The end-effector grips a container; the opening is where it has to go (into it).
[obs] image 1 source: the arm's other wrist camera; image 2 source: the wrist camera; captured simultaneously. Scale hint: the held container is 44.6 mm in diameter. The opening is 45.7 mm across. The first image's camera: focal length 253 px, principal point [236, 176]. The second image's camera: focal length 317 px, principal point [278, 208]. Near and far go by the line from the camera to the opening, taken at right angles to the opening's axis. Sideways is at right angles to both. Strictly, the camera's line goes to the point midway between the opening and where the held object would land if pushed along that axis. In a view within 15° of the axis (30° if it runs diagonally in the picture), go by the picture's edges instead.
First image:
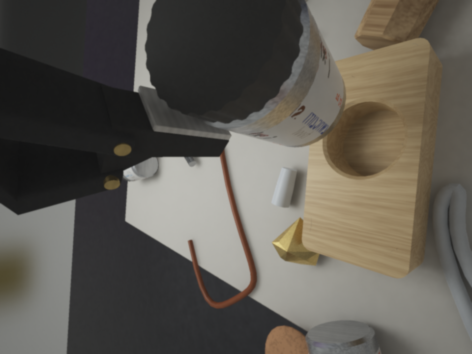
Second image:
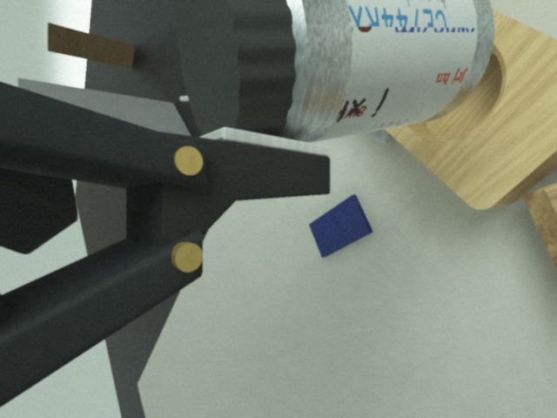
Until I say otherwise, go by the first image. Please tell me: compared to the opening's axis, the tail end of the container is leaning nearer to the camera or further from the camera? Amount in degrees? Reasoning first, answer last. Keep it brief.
Leading end at [299, 103]
50 mm back along its center line: [253, 67]
If it were straight, that would be at [221, 72]
The difference has a component of 24.0 px nearer to the camera
At about 1.73 px/mm, that's 24.0 / 1.73 = 13.9 mm
Its tail end leans asin(13.9 / 50) = 16° that way, so its leading end points further from the camera
Answer: 16° nearer

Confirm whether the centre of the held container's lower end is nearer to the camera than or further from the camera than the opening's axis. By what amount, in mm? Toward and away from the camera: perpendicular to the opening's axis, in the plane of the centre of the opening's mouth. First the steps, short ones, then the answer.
The first image: leading end at [299, 103], opening at [360, 138]
The second image: leading end at [427, 52], opening at [443, 91]
Let g be the gap along the axis, d the offset away from the first image's camera, and s the offset downward in the first image
s ≈ -6.3 mm
In the first image it looks 33.1 mm out along the axis: 0.4 g + 0.91 d + 0.04 s = 33.1
In the second image it looks 11.0 mm out along the axis: 0.45 g - 0.48 d + 0.75 s = 11.0
Solving: g = 50.4 mm, d = 14.5 mm
Answer: 14.5 mm further
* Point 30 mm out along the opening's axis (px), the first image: [336, 131]
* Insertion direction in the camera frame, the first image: [0.74, 0.04, 0.67]
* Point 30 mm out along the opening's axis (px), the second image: [412, 78]
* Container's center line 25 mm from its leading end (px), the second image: [371, 55]
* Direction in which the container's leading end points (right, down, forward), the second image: [0.87, -0.24, 0.43]
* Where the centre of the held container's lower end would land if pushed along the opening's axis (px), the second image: [481, 82]
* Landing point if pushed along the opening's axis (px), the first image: [344, 121]
